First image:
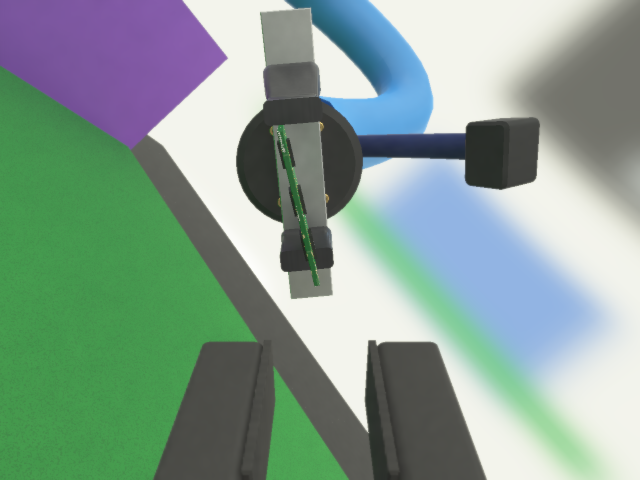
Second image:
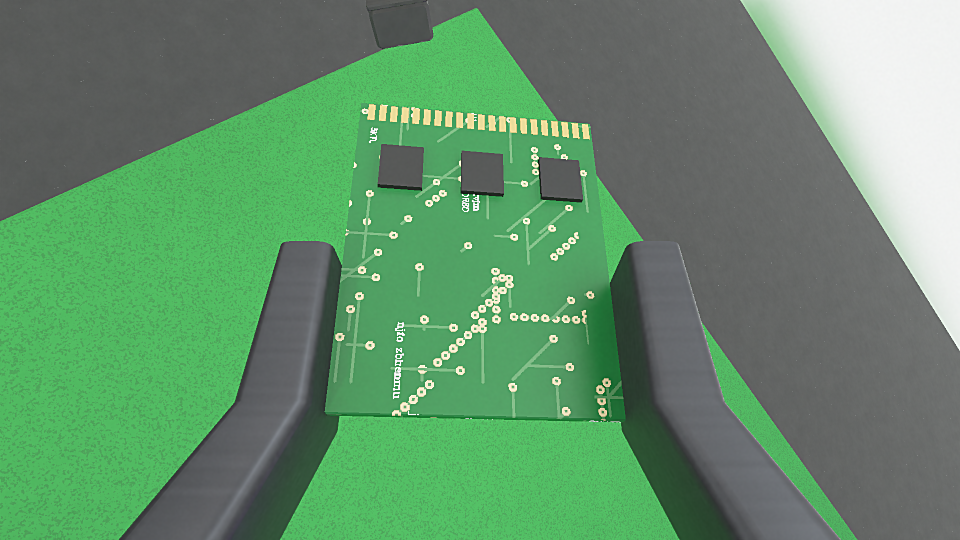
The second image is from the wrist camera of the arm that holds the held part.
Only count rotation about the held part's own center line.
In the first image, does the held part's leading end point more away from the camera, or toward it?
toward

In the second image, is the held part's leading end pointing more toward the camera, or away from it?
away

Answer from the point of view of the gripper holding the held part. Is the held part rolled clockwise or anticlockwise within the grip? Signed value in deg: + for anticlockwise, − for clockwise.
-8

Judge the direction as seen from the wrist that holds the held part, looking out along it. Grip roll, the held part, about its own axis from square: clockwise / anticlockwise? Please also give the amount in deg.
8° clockwise
